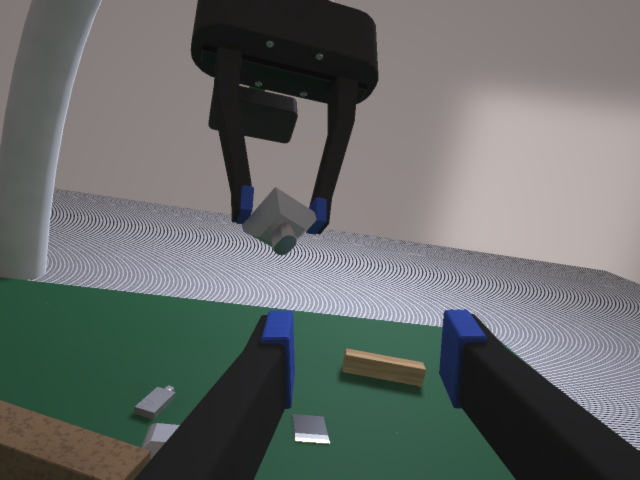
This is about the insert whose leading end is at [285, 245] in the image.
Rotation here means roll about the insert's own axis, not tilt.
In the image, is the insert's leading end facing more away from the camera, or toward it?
toward
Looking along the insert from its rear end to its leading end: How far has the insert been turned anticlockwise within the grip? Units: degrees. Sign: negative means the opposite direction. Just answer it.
26
